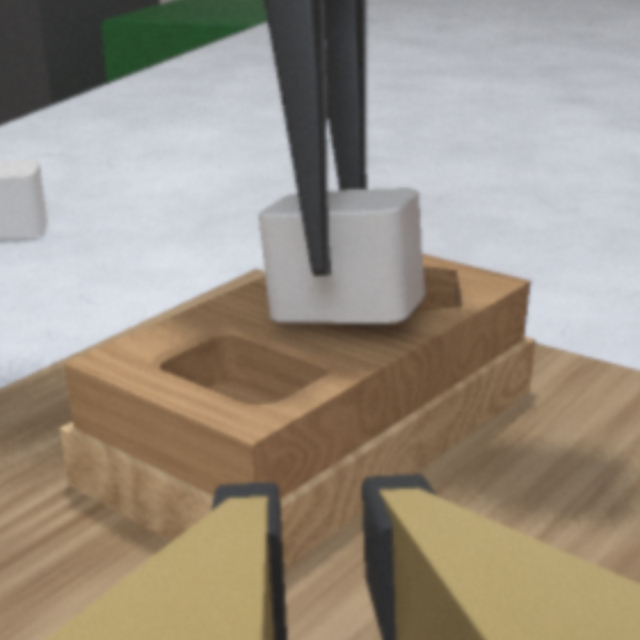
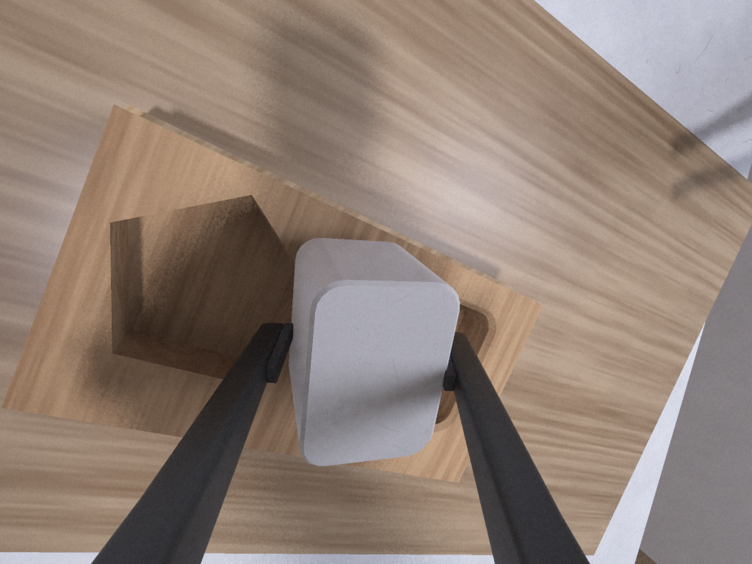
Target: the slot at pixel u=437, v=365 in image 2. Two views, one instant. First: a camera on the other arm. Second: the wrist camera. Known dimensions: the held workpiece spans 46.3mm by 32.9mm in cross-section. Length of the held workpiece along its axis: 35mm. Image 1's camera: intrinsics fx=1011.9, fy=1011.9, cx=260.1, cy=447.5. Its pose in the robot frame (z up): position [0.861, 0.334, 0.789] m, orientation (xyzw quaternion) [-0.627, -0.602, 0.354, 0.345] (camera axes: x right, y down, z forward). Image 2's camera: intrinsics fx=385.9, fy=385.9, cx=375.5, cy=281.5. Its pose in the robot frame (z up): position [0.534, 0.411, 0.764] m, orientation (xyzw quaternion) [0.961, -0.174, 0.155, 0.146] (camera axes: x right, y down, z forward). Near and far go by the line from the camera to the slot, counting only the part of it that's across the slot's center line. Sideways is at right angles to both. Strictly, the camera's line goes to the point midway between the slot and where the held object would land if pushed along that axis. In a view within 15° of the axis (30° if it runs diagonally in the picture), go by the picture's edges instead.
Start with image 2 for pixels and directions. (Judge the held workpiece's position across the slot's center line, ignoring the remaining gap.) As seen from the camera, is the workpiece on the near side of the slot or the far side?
near
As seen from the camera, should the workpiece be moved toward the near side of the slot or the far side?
far
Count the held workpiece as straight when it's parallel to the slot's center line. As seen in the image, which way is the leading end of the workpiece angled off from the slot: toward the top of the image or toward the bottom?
top
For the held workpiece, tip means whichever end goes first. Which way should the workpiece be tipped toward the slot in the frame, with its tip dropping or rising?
dropping
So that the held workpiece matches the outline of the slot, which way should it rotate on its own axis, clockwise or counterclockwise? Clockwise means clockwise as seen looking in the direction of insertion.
clockwise
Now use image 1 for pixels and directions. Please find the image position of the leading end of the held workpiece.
(348, 308)
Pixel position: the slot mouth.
(241, 363)
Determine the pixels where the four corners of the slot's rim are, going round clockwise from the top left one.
(149, 361), (224, 327), (335, 365), (262, 406)
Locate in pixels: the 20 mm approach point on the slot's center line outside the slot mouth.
(239, 303)
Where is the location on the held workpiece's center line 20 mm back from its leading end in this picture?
(342, 248)
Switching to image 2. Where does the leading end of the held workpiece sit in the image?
(347, 313)
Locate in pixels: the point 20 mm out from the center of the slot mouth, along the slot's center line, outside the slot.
(468, 391)
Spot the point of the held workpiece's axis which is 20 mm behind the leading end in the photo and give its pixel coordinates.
(363, 346)
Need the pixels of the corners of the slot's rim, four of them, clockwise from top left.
(427, 290), (497, 320), (446, 430), (372, 413)
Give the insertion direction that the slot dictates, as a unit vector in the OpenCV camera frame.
[-0.35, -0.23, 0.91]
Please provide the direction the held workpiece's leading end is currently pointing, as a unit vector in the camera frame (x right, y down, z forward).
[-0.27, -0.35, 0.90]
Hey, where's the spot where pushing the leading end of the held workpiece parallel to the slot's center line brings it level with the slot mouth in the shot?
(341, 307)
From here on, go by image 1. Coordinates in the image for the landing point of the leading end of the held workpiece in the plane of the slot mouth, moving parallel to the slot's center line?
(347, 325)
